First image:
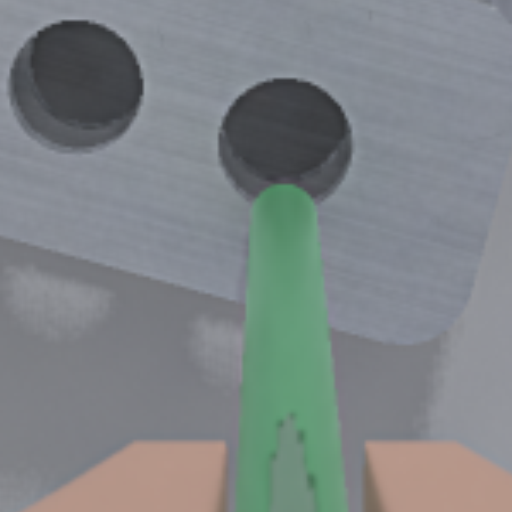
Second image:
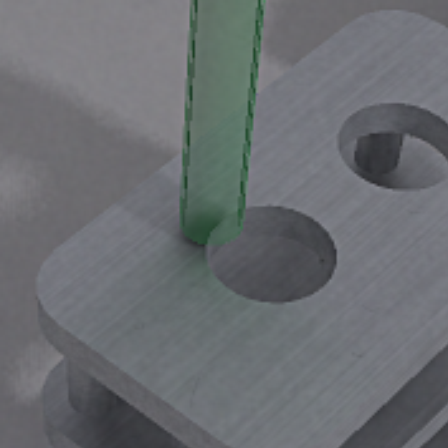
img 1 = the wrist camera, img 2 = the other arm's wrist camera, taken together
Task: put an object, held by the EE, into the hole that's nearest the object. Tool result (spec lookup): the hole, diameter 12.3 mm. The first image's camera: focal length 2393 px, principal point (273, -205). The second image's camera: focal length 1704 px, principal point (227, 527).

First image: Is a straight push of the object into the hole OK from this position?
No. Move the object 6.4 mm toward the top of the picture. Then slide it straight in.
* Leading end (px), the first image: (283, 217)
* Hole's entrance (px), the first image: (285, 145)
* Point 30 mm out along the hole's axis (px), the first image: (287, 201)
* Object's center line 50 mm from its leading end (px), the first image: (287, 343)
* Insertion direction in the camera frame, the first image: [0.00, 0.00, 1.00]
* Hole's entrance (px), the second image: (271, 253)
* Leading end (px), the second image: (211, 221)
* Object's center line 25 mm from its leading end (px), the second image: (227, 7)
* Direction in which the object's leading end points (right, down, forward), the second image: [-0.06, 0.55, 0.83]
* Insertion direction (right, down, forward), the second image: [-0.06, 0.55, 0.83]
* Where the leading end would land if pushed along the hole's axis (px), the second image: (210, 228)
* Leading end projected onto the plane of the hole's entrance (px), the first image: (283, 215)
